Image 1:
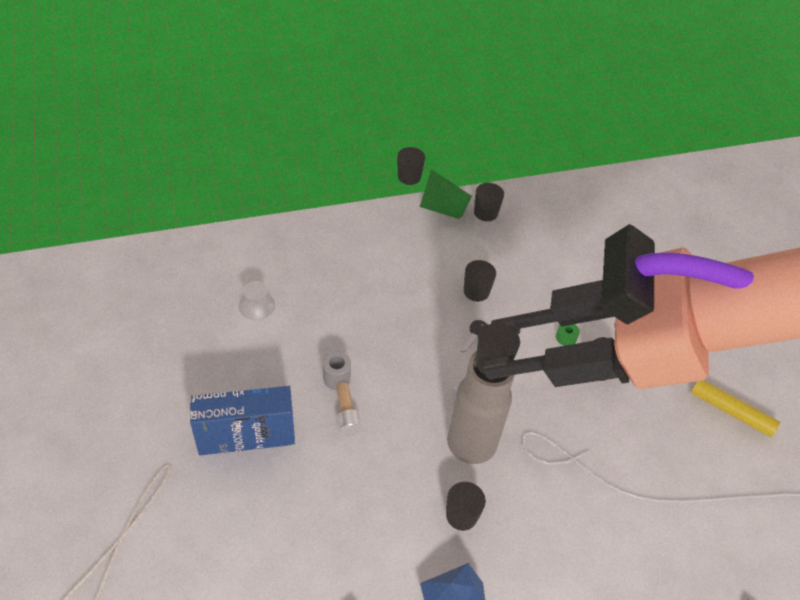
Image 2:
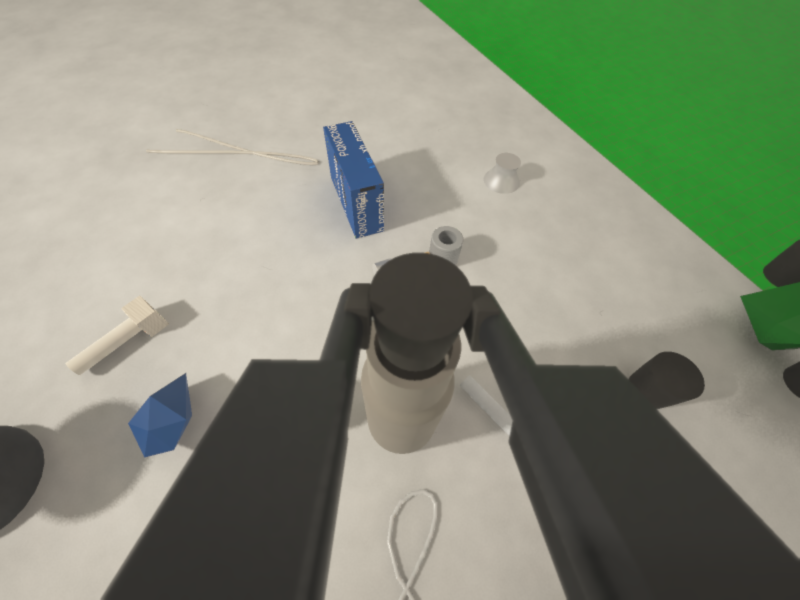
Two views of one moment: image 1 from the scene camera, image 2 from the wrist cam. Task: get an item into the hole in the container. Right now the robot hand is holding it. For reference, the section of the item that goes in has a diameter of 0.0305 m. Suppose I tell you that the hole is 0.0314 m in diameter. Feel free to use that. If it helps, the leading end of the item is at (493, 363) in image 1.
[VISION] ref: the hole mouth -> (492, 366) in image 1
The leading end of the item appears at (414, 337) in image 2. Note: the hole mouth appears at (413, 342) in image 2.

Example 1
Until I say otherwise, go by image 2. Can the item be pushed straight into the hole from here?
Yes. It's lined up and straight, so guide it straight in.
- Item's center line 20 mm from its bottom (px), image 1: (497, 348)
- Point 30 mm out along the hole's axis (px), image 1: (497, 344)
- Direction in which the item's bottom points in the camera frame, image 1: [-0.06, 0.62, 0.78]
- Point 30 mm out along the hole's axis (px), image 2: (419, 304)
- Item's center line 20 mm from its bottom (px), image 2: (418, 311)
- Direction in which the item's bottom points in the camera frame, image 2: [-0.02, 0.53, 0.85]
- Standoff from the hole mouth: 5.1 mm
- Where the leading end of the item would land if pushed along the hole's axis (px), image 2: (413, 342)
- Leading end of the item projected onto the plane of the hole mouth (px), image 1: (492, 366)
